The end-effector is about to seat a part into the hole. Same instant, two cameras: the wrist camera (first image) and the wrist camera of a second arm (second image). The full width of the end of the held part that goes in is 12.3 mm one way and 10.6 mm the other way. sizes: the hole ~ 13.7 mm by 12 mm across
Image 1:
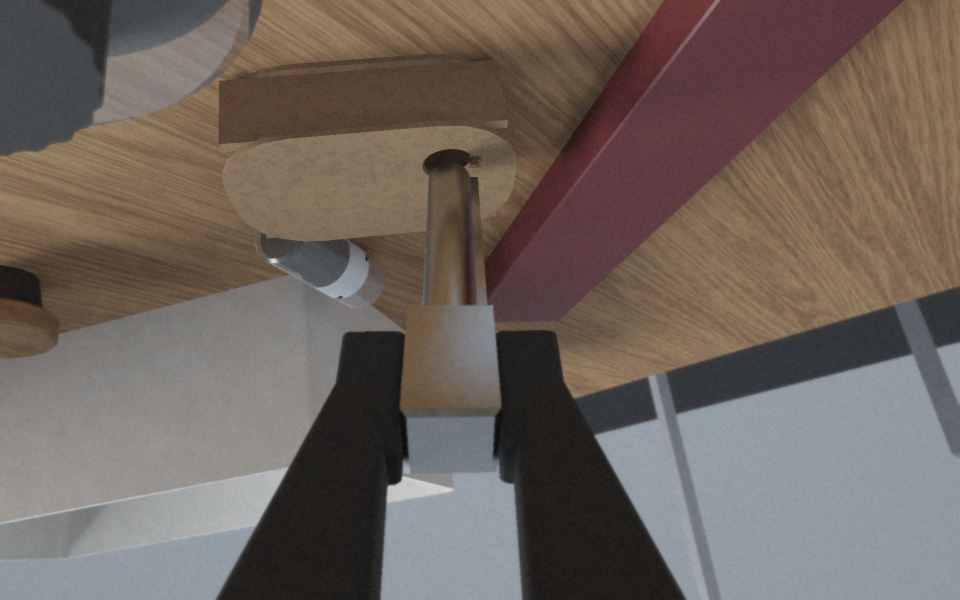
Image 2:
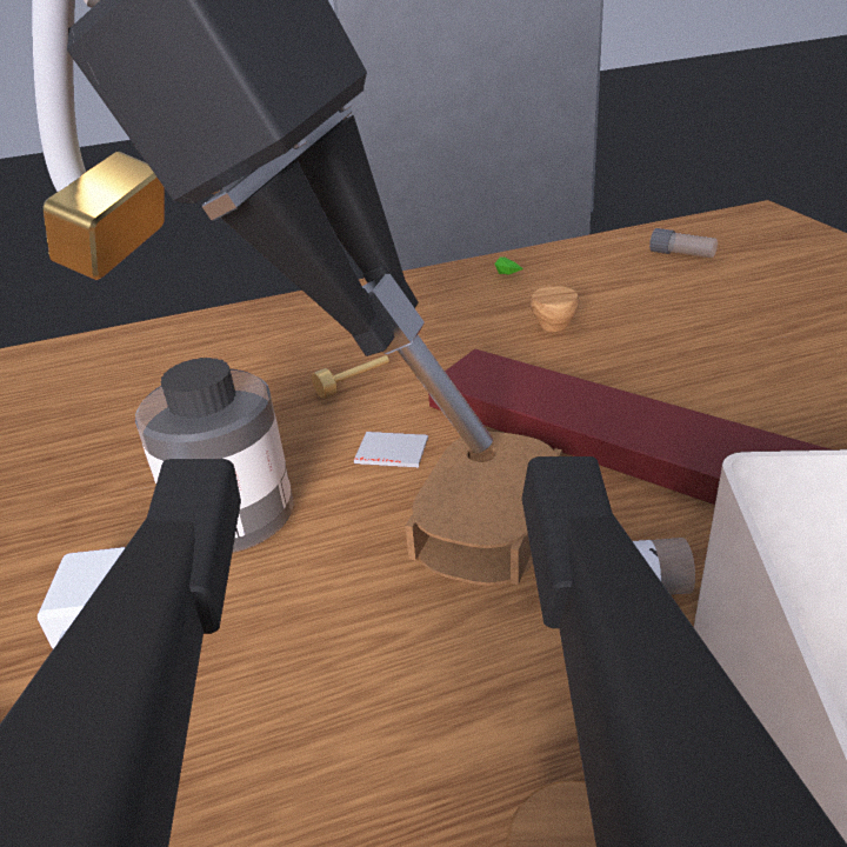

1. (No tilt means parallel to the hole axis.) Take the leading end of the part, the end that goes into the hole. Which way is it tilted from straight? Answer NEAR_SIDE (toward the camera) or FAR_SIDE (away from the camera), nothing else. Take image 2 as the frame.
NEAR_SIDE

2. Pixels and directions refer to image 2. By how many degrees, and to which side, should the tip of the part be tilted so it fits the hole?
30° to the left

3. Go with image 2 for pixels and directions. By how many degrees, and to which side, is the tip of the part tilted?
30° to the right

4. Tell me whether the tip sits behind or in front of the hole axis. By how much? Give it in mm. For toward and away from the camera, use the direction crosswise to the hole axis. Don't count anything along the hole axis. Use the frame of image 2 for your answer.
0.4 mm in front

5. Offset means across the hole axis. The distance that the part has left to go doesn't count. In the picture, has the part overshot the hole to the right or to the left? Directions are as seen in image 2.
It has overshot to the right.

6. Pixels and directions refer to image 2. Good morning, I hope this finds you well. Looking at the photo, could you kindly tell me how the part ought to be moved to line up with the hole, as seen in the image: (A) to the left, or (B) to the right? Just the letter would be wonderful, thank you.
A
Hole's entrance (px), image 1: (448,164)
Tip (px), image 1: (449,180)
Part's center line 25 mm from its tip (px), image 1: (449,234)
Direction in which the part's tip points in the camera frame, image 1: [-0.04, -0.61, 0.79]
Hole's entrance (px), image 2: (481,453)
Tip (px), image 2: (482,445)
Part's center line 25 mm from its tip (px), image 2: (451,402)
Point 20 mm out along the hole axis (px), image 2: (479,414)
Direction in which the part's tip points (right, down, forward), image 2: [0.56, 0.74, 0.37]
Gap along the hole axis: 4.3 mm
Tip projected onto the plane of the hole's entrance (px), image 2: (483,453)
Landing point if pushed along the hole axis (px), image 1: (447,166)

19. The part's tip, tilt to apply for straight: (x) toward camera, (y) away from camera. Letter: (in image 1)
x

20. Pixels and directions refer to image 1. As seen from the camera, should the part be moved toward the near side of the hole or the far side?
near

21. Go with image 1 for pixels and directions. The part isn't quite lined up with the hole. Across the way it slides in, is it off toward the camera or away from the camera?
away
